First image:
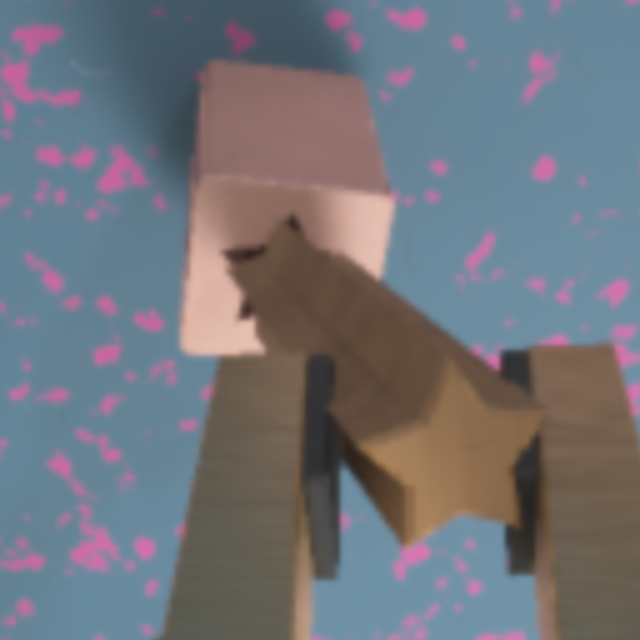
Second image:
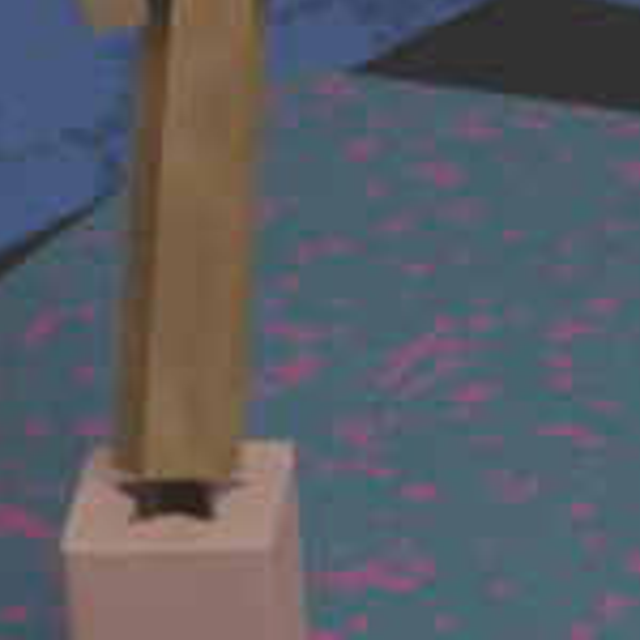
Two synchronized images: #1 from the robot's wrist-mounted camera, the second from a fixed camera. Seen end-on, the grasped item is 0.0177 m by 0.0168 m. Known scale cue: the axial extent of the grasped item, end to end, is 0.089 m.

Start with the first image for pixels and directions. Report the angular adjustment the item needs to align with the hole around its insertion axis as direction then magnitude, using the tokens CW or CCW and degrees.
CW 12
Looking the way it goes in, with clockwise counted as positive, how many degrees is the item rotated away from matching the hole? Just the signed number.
-12
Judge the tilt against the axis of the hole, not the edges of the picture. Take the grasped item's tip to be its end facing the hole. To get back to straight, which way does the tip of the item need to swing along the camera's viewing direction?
Toward the camera
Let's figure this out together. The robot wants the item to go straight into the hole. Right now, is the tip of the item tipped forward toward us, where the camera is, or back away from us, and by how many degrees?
Back away from us, 17 degrees.
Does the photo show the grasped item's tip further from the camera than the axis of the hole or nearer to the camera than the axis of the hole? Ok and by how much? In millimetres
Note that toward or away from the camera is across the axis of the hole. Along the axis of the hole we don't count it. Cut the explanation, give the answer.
0.8 mm nearer
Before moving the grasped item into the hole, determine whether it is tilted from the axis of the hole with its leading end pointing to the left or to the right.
Left
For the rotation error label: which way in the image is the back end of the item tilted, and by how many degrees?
Right, 9°
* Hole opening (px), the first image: (284, 276)
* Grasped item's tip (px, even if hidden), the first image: (285, 278)
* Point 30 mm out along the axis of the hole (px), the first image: (291, 383)
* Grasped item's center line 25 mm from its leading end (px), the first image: (317, 313)
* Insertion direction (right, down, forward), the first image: [-0.12, -0.51, 0.85]
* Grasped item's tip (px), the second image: (177, 474)
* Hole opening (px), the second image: (178, 493)
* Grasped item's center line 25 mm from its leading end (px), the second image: (189, 292)
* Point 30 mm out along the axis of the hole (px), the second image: (160, 294)
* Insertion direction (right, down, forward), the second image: [0.05, 0.96, 0.28]
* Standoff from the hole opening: 2.4 mm
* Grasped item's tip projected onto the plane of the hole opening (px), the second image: (179, 490)
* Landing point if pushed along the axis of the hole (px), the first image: (284, 271)
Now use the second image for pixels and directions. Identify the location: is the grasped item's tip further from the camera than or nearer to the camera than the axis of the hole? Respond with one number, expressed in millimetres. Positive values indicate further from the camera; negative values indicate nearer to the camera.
0.8
